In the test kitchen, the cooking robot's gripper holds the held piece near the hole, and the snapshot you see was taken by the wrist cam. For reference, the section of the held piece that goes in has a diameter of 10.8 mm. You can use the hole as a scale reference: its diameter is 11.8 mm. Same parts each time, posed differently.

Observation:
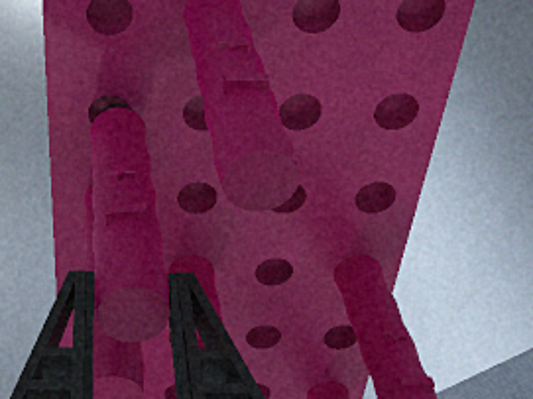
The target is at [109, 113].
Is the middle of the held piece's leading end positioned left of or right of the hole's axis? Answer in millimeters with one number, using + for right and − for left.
2.0
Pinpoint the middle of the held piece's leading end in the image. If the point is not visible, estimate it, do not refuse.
[117, 120]

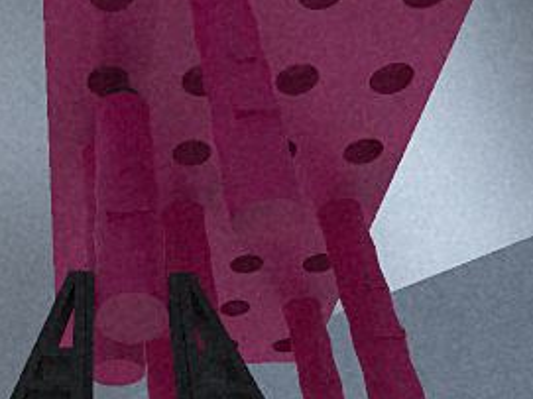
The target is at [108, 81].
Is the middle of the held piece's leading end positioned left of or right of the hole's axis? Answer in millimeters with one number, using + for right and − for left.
3.3
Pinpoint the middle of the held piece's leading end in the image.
[122, 102]

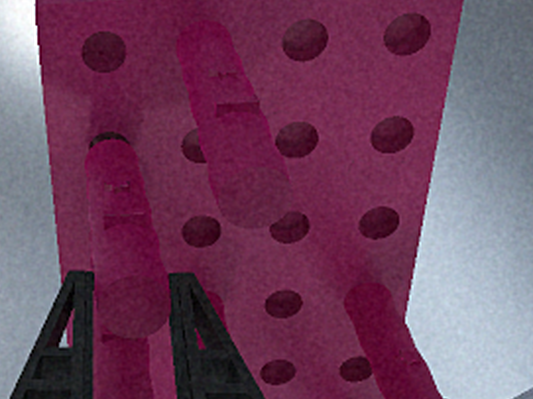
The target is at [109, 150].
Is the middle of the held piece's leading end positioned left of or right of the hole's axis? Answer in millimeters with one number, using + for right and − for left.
0.2
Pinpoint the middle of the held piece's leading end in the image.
[110, 155]

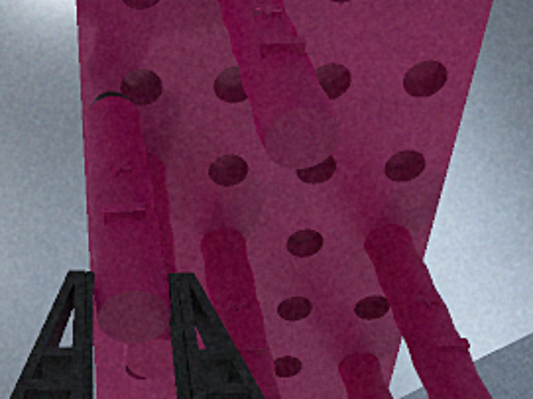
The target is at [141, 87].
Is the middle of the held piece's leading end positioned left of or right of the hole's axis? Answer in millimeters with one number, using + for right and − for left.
-8.6
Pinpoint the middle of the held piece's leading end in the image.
[111, 107]

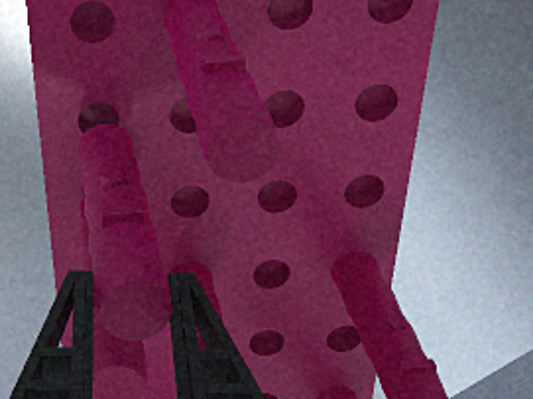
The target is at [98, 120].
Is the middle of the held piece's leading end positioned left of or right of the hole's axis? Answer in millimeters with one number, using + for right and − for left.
1.1
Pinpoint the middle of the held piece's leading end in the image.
[103, 138]

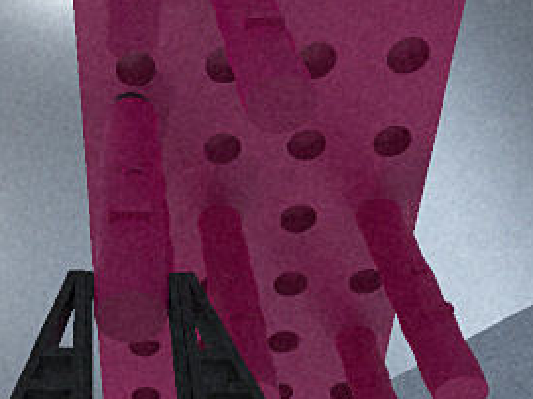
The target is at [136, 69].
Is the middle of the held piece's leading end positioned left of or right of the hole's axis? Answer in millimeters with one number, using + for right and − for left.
-2.3
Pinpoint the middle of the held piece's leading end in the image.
[130, 109]

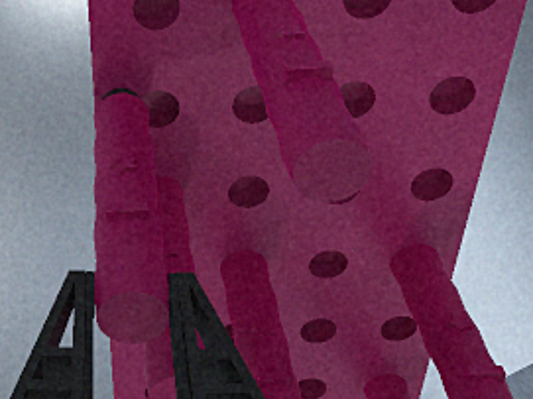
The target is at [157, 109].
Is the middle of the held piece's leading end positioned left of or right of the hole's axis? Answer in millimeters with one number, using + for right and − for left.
-9.8
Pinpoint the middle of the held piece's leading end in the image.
[120, 104]

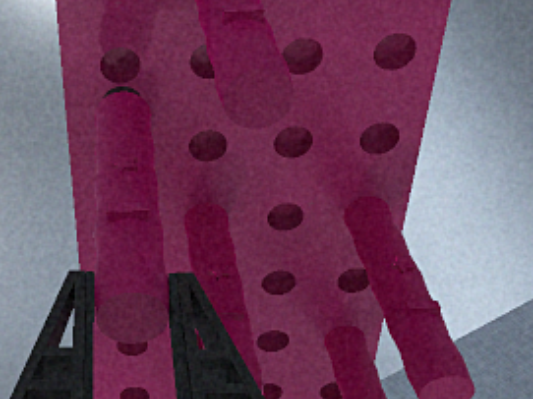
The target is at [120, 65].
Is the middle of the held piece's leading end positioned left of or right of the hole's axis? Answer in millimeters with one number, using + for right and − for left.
0.0
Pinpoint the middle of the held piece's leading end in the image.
[122, 102]
